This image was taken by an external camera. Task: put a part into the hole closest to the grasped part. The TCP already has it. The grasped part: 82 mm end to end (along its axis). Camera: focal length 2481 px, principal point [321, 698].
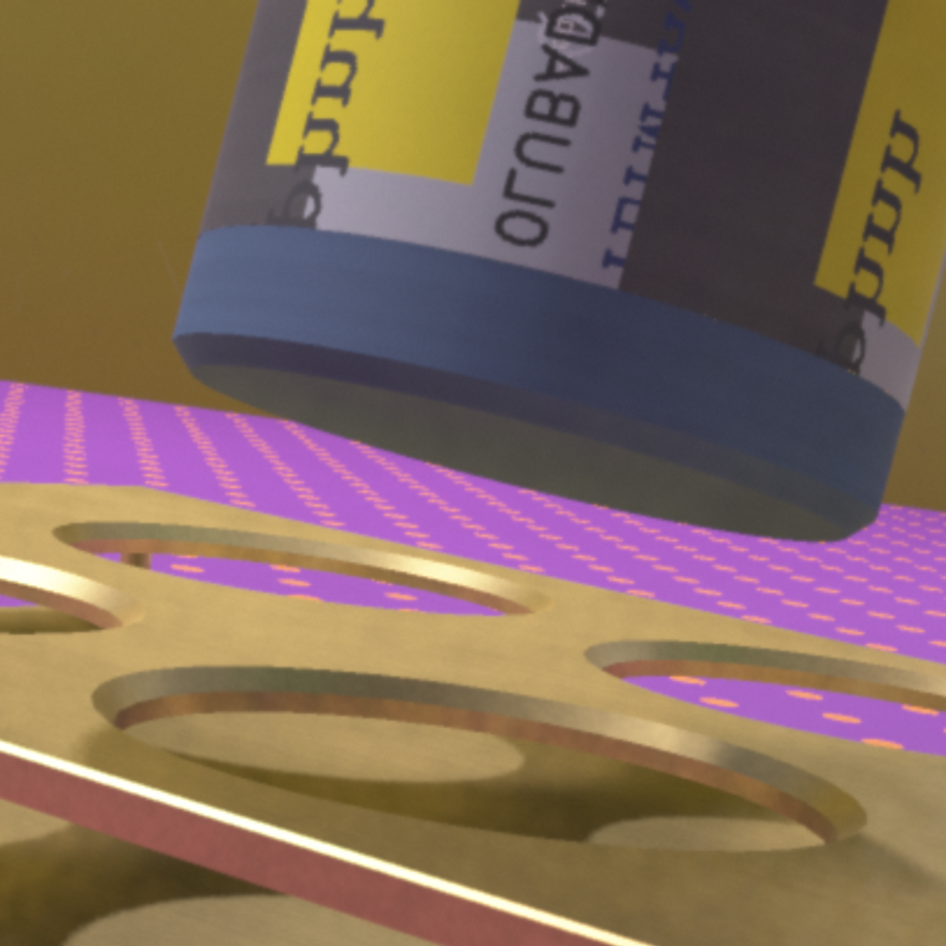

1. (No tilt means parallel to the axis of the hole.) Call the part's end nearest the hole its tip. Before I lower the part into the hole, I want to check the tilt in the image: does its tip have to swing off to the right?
Yes

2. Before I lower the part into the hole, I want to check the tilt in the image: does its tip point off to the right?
No

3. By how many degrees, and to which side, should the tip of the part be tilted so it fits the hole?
6° to the right

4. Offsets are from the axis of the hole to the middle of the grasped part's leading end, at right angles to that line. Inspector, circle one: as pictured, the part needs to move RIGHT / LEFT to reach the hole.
Right

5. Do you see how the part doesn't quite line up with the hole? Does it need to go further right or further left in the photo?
It needs to go further right.

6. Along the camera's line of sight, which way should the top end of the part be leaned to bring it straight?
Toward the camera
